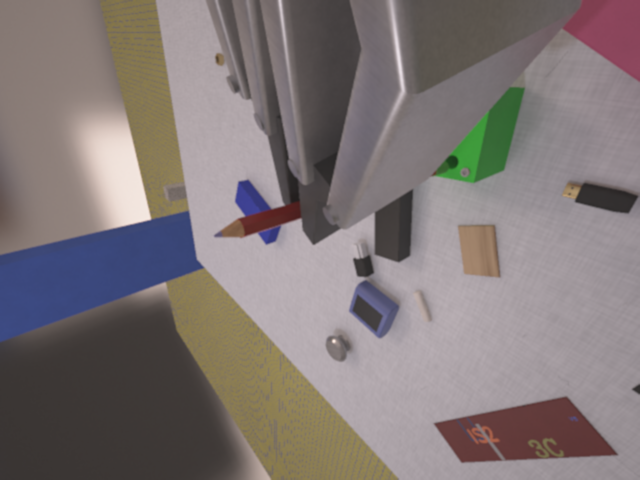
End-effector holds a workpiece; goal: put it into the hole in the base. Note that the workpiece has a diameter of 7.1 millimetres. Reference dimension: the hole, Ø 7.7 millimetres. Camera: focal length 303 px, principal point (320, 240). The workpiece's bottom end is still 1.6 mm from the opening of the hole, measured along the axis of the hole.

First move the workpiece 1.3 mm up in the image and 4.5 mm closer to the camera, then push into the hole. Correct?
Yes. It's already straight, so go ahead.
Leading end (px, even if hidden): (443, 166)
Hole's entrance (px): (451, 162)
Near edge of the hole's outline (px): (458, 160)
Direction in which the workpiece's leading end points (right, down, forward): [0.74, -0.29, 0.61]
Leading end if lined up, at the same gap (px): (450, 162)
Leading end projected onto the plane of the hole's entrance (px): (445, 166)
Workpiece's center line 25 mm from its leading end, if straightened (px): (421, 173)
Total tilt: 0°
